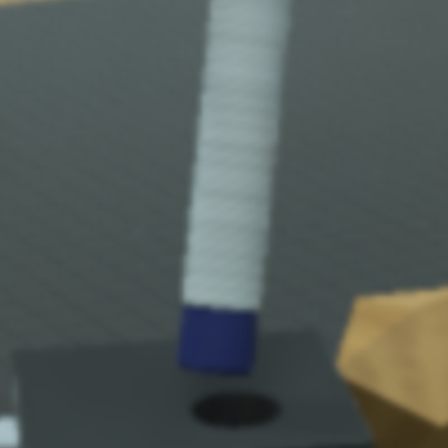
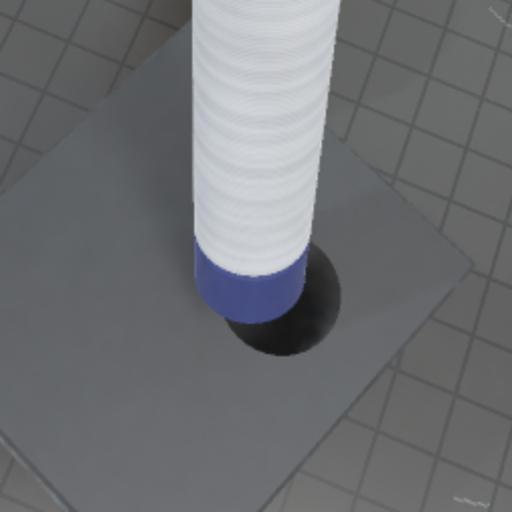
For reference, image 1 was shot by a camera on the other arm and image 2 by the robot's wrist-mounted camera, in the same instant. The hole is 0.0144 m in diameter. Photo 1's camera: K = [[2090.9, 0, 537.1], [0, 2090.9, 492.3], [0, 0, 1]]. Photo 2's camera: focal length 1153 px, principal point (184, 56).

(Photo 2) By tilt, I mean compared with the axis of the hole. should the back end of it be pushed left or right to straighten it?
right
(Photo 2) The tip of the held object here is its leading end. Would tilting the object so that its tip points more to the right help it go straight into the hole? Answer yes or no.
no
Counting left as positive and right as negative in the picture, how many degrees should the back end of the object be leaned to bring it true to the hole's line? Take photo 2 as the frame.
-6°
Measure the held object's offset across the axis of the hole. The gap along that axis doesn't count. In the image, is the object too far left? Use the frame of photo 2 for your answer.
Yes
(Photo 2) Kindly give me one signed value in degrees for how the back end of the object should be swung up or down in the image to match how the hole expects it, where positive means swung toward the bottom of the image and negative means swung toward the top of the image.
+20°
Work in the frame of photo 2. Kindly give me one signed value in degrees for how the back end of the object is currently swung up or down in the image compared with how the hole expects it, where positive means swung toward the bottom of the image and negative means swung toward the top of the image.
-20°
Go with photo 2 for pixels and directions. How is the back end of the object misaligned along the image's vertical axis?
Tilted up
